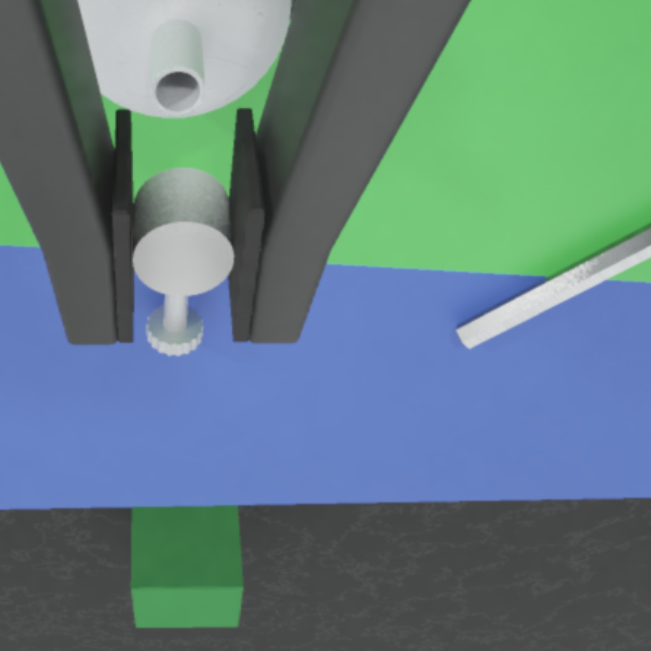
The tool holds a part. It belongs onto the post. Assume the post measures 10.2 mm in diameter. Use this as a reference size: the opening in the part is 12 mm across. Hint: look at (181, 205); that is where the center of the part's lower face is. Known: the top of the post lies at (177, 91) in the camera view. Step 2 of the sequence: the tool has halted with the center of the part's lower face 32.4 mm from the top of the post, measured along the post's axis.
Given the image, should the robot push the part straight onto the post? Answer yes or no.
Yes. It's lined up and straight, so push it straight on.
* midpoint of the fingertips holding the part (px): (181, 290)
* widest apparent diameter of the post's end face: 55 px
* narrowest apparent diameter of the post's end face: 48 px
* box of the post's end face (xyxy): [150, 66, 205, 115]
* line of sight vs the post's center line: 33°
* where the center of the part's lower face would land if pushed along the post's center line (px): (177, 90)
